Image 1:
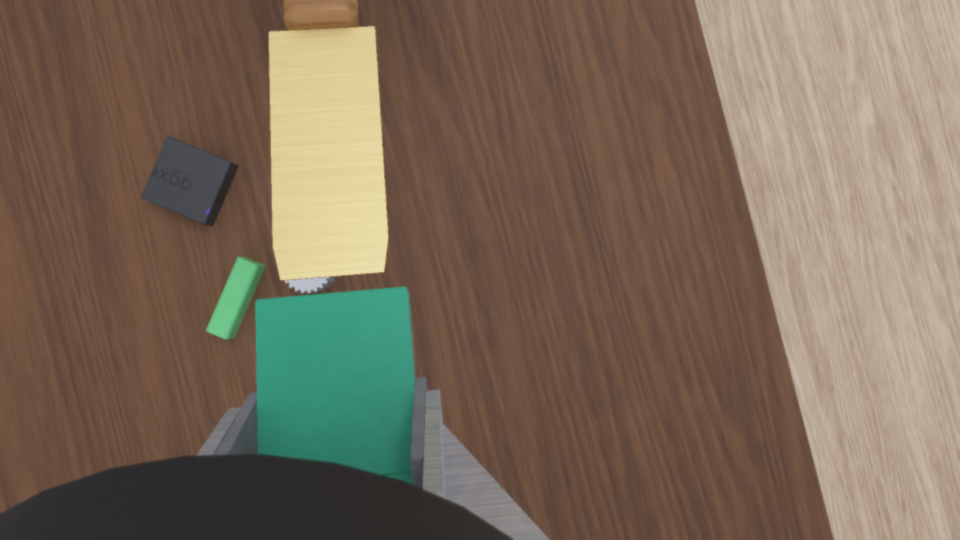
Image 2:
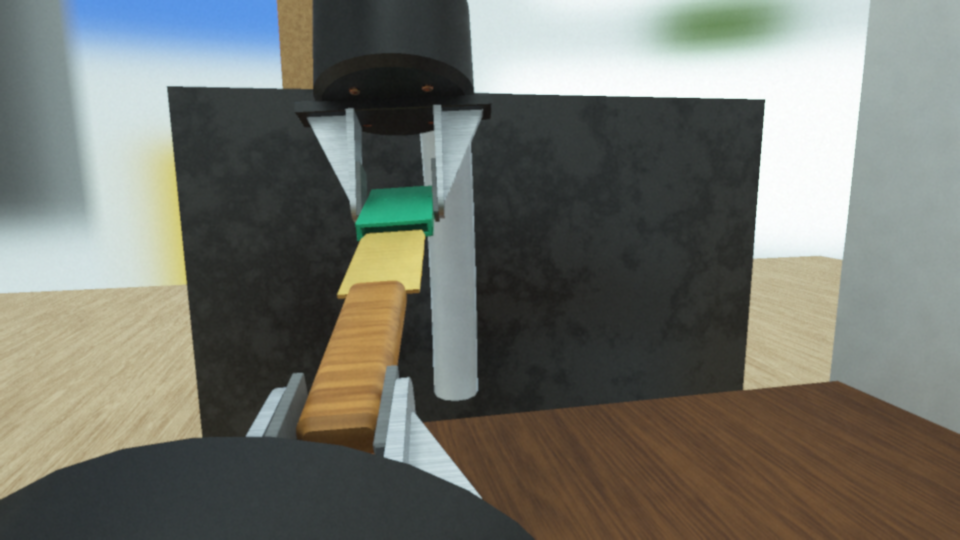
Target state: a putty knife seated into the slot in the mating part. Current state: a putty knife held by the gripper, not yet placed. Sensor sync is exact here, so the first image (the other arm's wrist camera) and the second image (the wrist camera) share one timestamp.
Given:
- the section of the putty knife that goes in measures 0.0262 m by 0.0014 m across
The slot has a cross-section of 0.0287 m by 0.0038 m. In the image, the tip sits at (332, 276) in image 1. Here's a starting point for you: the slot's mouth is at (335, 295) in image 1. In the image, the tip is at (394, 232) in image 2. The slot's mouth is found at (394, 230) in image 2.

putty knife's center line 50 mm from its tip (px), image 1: (324, 79)
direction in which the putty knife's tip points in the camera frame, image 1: [0.10, 0.97, -0.21]
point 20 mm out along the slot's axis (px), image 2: (390, 245)
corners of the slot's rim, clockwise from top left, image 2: (360, 228), (427, 223), (428, 231), (362, 236)
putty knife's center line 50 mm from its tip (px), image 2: (382, 277)
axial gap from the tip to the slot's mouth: 0.0045 m
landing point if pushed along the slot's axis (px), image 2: (395, 229)
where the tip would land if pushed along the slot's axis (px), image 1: (333, 295)
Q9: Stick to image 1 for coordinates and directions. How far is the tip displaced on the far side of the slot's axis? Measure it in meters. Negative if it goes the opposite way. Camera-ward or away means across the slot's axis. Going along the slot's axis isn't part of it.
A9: -0.0002
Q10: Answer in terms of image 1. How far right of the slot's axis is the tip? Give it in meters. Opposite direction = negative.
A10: -0.0004
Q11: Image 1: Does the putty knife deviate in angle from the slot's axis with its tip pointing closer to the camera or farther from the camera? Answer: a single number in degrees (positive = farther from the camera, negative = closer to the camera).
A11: 0
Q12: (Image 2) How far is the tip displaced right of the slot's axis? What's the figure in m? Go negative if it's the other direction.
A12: 0.0002
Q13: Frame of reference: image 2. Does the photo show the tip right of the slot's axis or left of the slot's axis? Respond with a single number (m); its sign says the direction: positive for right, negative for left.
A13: 0.0002
